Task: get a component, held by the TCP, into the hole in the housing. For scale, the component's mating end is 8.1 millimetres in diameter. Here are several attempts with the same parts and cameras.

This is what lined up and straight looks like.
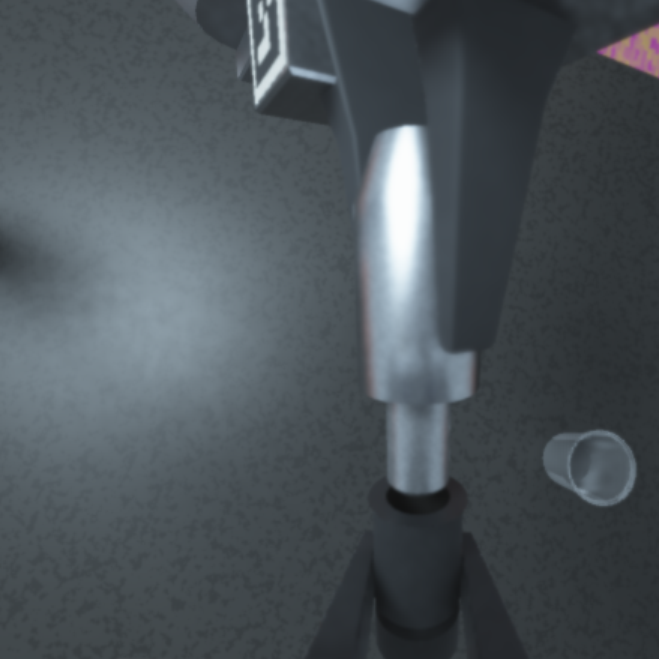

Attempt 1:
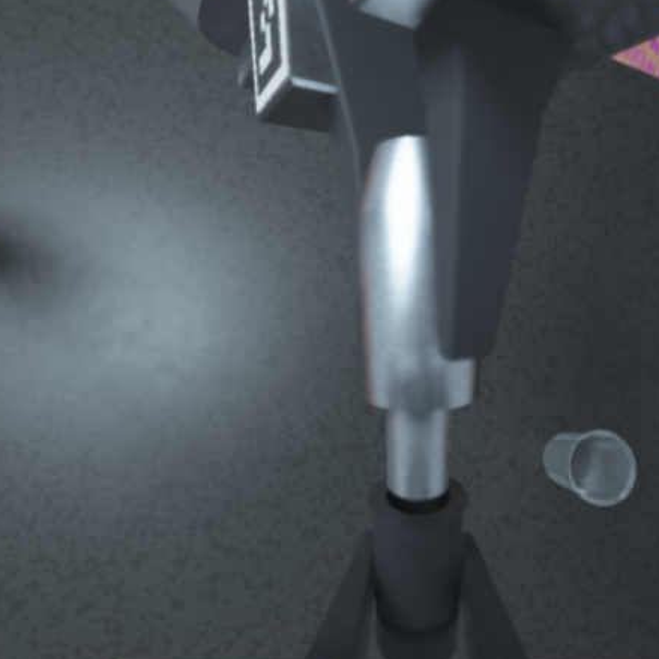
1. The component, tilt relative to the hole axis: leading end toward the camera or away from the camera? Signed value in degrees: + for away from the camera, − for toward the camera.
0
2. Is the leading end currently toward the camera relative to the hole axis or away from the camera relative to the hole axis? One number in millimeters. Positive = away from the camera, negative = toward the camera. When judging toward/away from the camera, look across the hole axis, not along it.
+0.1

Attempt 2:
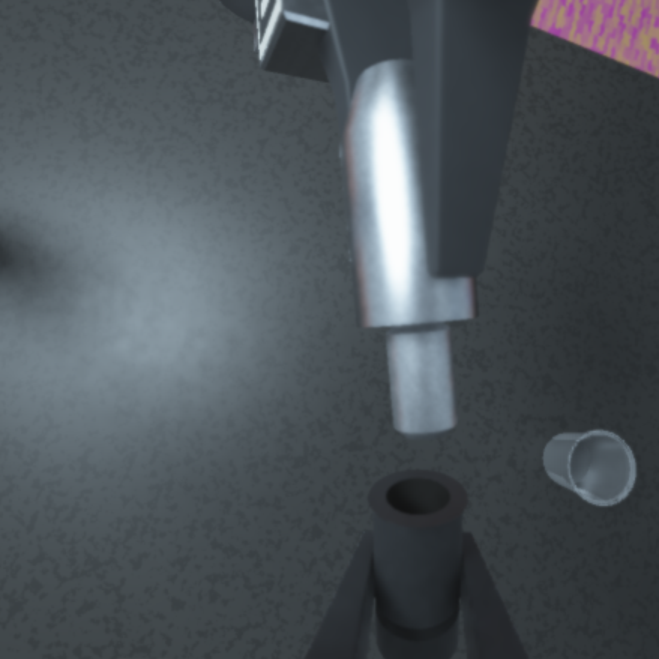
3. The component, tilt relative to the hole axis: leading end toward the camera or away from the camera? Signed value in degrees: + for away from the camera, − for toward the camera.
-8
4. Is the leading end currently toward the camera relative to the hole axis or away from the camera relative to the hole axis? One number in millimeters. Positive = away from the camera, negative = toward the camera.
-0.9

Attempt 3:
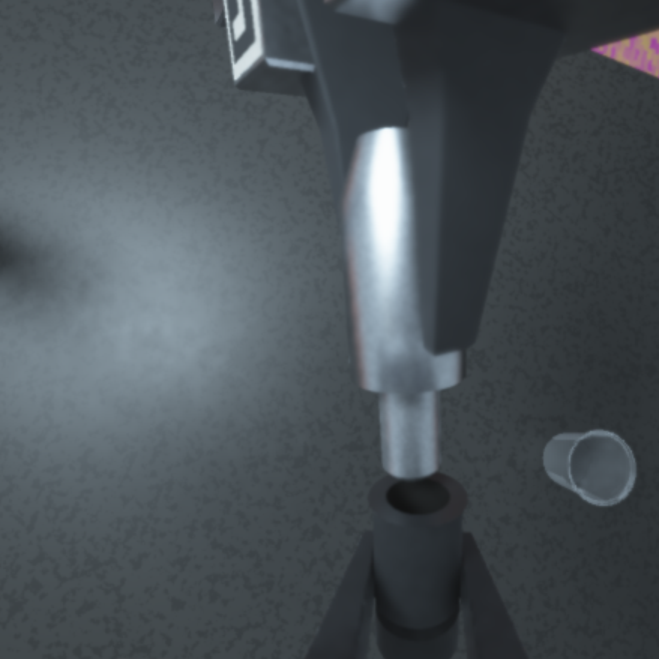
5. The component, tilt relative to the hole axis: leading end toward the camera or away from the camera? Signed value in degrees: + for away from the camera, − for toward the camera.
+1
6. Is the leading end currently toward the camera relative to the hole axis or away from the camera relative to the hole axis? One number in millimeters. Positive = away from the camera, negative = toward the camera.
+2.9
